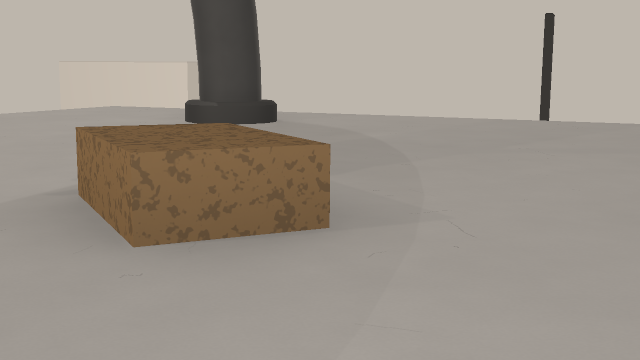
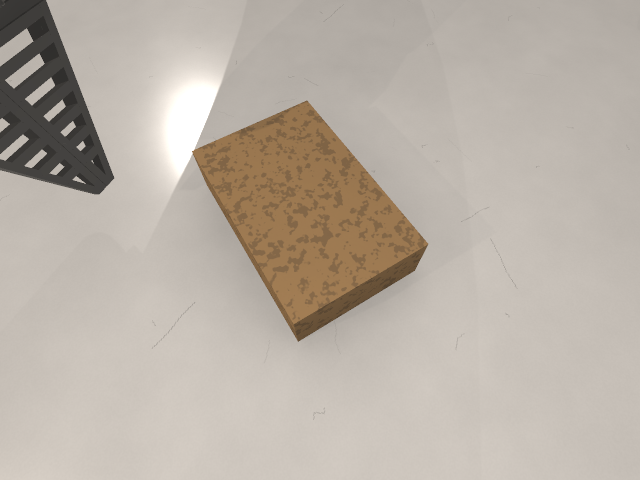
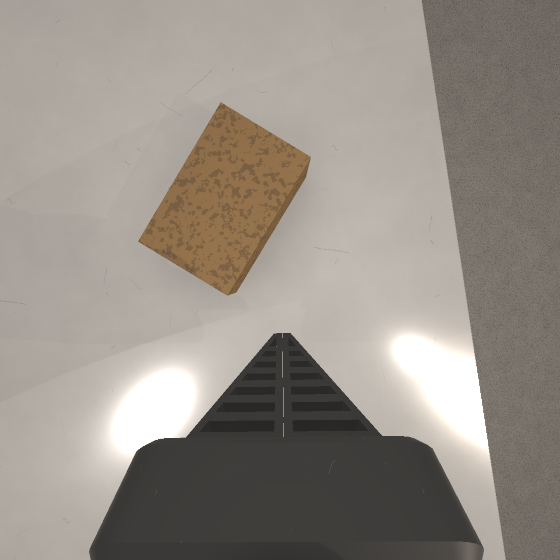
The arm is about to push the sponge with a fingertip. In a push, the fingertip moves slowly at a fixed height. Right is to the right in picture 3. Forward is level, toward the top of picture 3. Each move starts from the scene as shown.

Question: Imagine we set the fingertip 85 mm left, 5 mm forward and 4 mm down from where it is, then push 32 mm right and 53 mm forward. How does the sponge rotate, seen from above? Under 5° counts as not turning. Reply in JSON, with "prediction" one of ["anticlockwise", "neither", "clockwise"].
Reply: {"prediction": "neither"}

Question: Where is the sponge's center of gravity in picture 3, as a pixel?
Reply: (229, 206)

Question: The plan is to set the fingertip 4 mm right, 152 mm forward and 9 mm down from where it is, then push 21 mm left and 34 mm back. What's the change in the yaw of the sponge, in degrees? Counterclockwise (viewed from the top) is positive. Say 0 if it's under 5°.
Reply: 0

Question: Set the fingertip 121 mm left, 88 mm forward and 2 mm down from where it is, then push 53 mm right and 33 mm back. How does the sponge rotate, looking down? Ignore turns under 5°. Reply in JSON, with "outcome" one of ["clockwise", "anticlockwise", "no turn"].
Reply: {"outcome": "anticlockwise"}

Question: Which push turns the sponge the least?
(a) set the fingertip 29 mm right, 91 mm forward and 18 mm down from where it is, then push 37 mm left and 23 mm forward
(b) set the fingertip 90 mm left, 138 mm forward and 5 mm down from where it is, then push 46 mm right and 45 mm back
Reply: (b)

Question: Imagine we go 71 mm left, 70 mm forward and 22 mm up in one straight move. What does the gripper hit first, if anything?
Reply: Nothing
